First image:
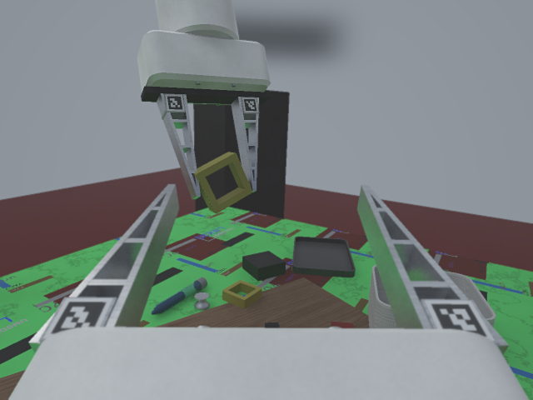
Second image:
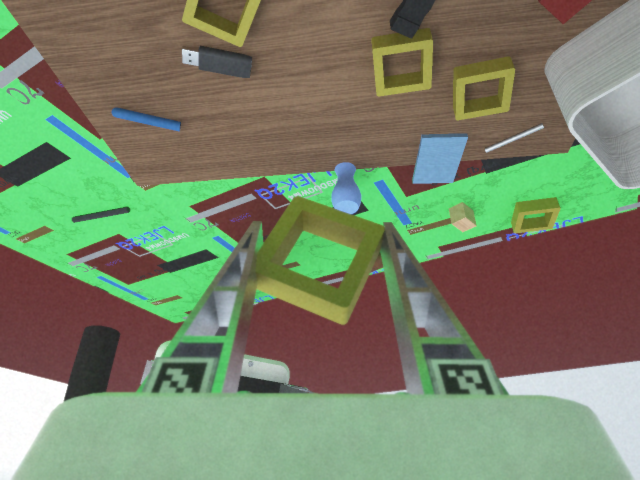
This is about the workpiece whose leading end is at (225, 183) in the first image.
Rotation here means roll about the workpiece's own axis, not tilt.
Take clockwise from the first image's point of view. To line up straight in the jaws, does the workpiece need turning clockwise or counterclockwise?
clockwise
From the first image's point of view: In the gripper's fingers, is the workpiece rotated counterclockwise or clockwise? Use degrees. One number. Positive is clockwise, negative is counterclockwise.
-24
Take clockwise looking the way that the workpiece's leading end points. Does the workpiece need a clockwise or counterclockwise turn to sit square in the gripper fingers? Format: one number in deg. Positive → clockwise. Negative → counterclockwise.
-24
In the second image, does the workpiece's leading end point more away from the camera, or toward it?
away
